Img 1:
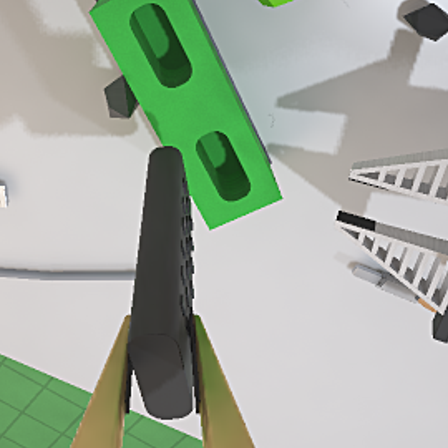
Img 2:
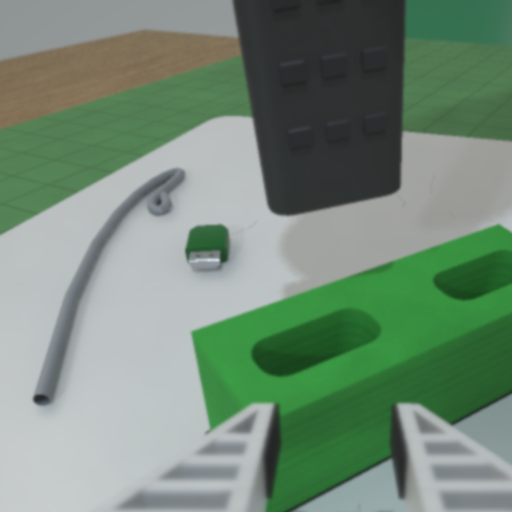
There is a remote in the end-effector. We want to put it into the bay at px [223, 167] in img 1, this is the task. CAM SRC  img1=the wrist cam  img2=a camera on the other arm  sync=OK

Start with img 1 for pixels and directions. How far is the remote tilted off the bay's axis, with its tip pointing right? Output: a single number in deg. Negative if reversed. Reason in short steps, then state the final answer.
Tip at (170, 182)
50 mm back along its center line: (166, 266)
If it were straight, that would be at (170, 251)
The difference has a component of 5.4 px left
At about 3.14 px/mm, that's 5.4 / 3.14 = 1.7 mm
Its rear end leans asin(1.7 / 50) = 2° that way, so its tip points right
Answer: 2
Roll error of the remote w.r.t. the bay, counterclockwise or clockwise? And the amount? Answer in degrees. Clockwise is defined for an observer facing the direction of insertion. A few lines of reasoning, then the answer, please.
Across its tip, its midline runs from (154, 184) to (187, 180)
Matched to the bay, that would run from (156, 188) to (185, 176)
So it's rolled about 17° clockwise
Answer: 17° clockwise
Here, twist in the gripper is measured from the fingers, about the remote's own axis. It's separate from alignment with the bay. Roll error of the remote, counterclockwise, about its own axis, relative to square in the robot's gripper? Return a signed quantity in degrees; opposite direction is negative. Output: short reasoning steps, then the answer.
Across its tip, its midline runs from (154, 184) to (187, 180)
Square in the fingers, that would run from (154, 182) to (187, 183)
So it's rolled about 10° counterclockwise
Answer: 10
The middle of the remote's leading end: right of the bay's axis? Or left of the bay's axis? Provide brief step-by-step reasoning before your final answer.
Tip at (170, 182), bay at (223, 167)
Gap along the axis ≈ 26.8 mm
Pushed straight in, it lands at (171, 156)
Its miss has a component of 51.4 px left
Scale that way ≈ 2.29 px/mm
Offset = 51.4 / 2.29 = 22.4 mm
Answer: left
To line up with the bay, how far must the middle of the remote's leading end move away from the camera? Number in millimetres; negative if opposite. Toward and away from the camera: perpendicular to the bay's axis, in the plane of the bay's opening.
7.8
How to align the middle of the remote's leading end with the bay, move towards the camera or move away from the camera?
away
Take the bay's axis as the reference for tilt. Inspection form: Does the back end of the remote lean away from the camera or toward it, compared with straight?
The back end leans 7° away from the camera.
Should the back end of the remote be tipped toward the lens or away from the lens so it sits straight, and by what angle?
Toward the lens, 7°
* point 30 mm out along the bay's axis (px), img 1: (229, 198)
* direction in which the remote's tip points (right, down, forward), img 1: [0.04, -0.54, 0.84]
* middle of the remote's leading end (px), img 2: (334, 194)
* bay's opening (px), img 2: (318, 340)
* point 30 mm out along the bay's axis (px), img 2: (322, 232)
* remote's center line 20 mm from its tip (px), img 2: (327, 105)
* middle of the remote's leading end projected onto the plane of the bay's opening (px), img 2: (329, 285)
